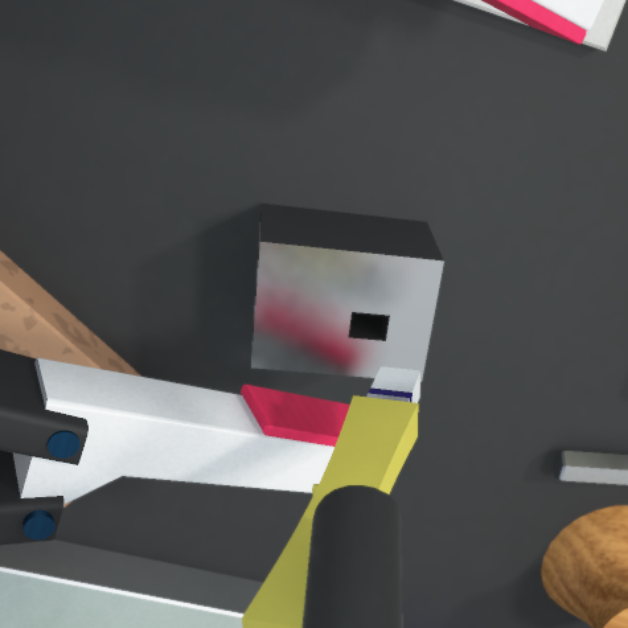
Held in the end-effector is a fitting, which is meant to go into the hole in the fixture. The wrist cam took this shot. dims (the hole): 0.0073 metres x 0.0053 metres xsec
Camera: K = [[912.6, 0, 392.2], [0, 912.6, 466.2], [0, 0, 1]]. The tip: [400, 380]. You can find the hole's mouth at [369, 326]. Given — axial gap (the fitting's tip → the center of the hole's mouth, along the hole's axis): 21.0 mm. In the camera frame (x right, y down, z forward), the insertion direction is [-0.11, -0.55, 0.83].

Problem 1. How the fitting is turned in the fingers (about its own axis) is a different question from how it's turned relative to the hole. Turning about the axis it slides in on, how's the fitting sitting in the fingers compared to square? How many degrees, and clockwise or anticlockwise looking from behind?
24 degrees anticlockwise
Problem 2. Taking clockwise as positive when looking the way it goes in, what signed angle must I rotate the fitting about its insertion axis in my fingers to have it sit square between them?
24°
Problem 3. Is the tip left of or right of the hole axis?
right
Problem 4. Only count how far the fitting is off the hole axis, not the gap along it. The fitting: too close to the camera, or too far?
Too far
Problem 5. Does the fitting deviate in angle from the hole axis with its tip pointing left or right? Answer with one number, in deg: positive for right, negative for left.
19
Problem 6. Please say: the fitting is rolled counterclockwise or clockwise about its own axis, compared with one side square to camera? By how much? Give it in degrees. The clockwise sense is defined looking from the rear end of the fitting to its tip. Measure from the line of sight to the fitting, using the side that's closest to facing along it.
counterclockwise, 20°
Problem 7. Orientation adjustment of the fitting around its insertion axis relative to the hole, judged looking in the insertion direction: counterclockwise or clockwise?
clockwise
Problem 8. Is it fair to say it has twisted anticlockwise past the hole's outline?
Yes
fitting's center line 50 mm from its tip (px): [319, 569]
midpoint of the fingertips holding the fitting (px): [329, 561]
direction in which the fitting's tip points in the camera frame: [0.22, -0.56, 0.80]
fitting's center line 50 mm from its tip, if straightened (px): [446, 565]
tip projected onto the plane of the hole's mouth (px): [388, 329]
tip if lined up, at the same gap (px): [379, 377]
